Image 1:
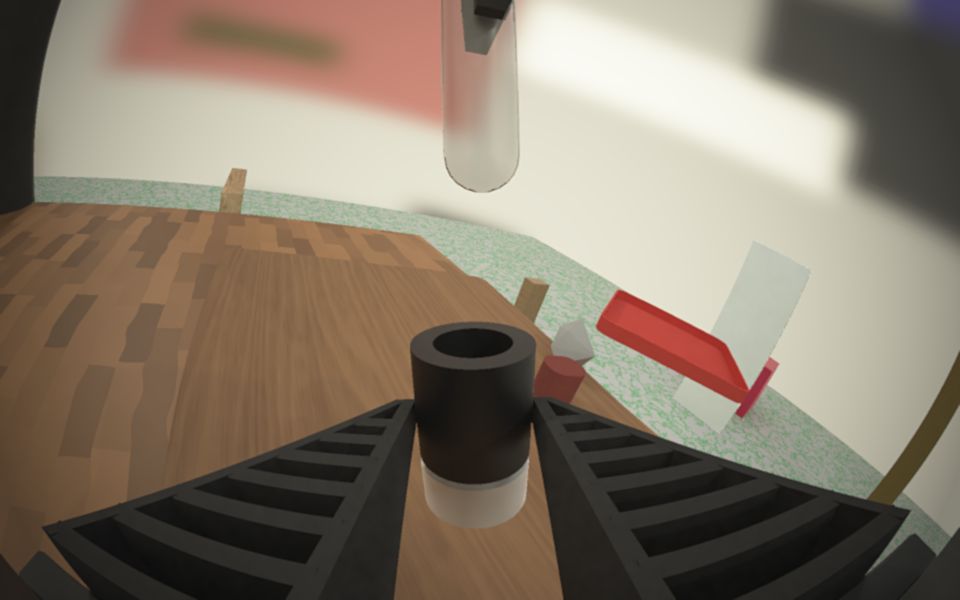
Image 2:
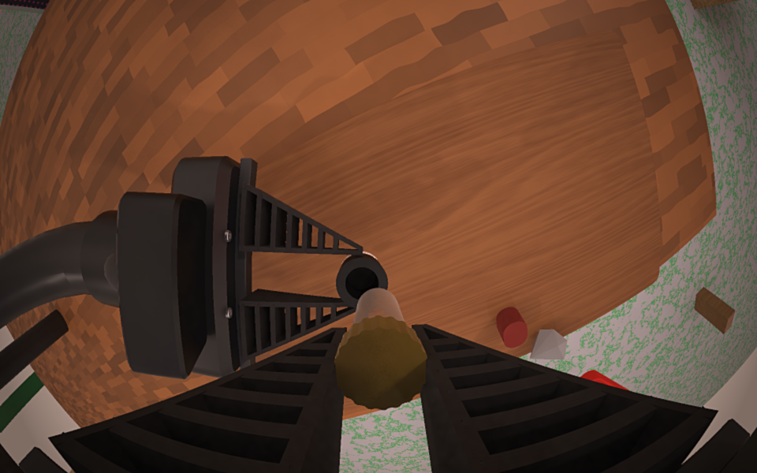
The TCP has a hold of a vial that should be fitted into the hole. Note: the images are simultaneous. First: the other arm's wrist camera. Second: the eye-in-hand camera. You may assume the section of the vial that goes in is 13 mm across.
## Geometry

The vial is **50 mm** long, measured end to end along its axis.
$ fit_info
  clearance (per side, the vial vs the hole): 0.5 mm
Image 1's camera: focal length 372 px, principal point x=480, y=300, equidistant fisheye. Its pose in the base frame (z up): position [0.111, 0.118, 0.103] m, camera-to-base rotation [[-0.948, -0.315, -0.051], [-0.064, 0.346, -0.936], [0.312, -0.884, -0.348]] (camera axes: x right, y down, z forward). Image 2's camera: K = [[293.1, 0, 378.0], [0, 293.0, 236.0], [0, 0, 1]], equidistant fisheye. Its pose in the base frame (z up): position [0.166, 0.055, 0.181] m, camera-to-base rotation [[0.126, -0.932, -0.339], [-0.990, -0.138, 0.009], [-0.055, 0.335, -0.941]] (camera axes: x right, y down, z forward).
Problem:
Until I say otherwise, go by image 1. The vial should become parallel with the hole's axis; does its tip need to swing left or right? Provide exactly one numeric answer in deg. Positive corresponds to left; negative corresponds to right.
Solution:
1
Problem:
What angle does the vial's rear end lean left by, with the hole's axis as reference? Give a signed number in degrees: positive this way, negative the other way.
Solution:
1
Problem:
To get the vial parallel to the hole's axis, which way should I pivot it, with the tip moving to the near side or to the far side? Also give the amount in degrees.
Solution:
3° to the near side
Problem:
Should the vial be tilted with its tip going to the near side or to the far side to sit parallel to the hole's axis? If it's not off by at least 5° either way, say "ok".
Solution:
ok
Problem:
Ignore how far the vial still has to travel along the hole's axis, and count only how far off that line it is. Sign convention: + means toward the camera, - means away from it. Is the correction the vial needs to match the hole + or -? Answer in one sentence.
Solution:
The correction is +.
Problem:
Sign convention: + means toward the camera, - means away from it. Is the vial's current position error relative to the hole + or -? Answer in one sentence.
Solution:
The error is -.
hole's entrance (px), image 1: x=472, y=341
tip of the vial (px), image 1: x=482, y=192
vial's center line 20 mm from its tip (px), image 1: x=480, y=79
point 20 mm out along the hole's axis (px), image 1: x=471, y=224
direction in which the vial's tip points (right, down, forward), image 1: [0.02, 0.95, 0.32]
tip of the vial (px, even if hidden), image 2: x=377, y=303
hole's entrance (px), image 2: x=362, y=283
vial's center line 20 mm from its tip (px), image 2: x=378, y=321
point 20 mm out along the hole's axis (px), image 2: x=363, y=294
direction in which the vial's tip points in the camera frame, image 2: [-0.02, -0.01, 1.00]
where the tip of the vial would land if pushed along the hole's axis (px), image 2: x=373, y=288
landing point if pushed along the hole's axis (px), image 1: x=483, y=332
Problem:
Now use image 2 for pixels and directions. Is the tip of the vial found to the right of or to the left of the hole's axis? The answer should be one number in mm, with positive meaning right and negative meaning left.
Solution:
4.7
